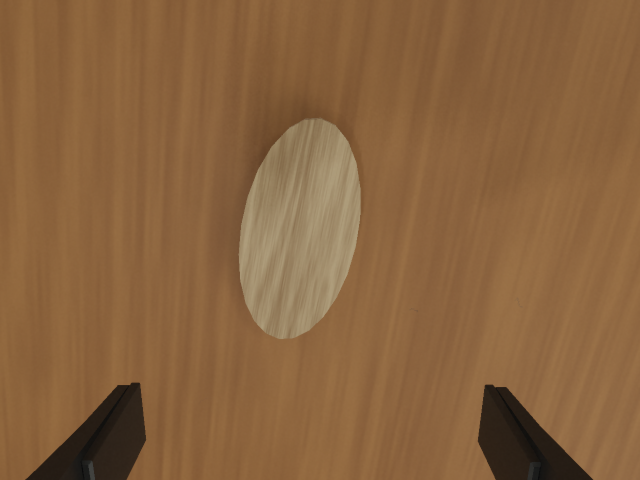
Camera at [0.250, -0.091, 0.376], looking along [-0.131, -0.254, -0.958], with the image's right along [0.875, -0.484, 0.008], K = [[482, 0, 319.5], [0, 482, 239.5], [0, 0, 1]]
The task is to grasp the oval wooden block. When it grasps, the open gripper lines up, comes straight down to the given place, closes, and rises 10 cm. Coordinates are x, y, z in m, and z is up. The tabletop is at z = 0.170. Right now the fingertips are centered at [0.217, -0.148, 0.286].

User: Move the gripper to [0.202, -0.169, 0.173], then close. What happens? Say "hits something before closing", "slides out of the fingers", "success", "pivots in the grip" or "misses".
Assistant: success

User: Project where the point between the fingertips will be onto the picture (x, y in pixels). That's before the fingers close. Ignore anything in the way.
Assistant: [305, 303]
